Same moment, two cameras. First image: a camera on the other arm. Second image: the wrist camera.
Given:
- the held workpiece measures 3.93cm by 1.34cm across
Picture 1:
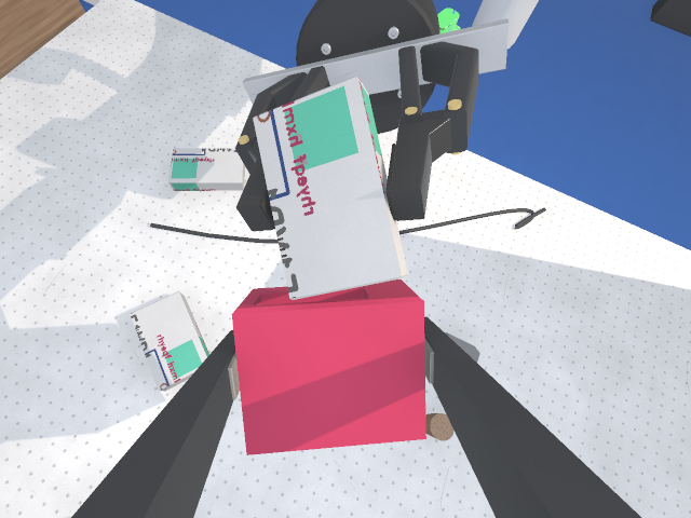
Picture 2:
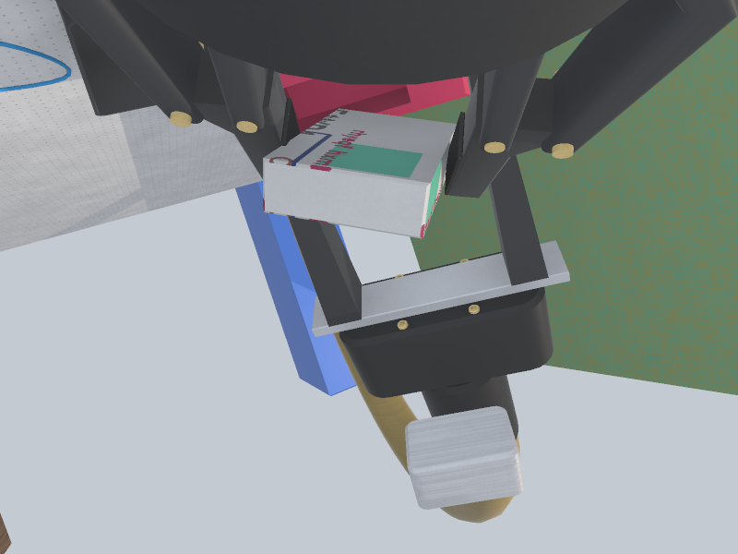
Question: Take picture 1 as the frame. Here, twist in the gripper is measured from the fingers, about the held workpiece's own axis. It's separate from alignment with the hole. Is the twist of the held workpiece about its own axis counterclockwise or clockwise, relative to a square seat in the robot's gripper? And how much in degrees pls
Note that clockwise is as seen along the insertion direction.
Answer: Clockwise, 1°
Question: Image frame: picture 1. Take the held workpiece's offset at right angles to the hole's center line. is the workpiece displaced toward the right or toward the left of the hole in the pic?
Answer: toward the right
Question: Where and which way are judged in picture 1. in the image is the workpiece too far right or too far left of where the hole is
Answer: too far right
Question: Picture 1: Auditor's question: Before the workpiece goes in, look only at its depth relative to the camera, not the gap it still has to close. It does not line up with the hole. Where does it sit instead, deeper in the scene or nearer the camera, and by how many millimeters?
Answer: Nearer the camera, 15.7 mm
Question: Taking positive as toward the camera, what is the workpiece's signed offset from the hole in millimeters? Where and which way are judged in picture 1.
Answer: +15.7 mm
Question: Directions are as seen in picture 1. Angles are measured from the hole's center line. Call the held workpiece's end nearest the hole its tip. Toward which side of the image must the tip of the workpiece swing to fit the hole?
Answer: Left
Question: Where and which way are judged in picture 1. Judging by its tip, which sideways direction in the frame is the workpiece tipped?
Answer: Right
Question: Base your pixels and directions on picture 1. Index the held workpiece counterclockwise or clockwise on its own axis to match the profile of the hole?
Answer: Counterclockwise
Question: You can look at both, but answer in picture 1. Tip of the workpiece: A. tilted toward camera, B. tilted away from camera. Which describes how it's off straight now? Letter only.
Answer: A
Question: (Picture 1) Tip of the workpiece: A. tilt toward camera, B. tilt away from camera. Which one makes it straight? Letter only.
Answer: B
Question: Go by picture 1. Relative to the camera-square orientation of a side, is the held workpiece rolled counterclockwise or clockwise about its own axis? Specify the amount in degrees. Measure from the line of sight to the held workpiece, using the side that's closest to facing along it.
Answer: Clockwise, 19°
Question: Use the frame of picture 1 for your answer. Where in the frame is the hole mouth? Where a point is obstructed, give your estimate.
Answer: (312, 295)
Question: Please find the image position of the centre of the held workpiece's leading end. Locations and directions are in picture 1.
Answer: (349, 288)
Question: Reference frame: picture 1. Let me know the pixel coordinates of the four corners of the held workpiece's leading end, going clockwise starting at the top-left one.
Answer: (292, 300), (307, 295), (406, 275), (400, 278)
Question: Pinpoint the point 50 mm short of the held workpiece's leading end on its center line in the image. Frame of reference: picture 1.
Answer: (319, 147)
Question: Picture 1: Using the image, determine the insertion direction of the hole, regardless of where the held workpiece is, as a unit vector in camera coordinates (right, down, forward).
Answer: [0.05, 0.99, 0.16]
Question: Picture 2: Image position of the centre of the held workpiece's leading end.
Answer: (395, 136)
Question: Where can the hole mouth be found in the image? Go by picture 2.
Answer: (342, 97)
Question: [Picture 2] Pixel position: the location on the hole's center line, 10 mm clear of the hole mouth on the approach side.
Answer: (340, 107)
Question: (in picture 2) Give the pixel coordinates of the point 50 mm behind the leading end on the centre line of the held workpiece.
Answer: (358, 179)
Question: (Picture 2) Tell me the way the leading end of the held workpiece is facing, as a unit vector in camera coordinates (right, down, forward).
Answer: [0.23, -0.44, 0.87]
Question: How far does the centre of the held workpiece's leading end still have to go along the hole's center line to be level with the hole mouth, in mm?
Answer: 6.1 mm
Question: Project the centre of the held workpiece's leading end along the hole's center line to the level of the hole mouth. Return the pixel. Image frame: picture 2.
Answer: (395, 129)
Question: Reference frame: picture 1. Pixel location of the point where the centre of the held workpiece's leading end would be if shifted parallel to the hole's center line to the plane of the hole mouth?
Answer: (350, 305)
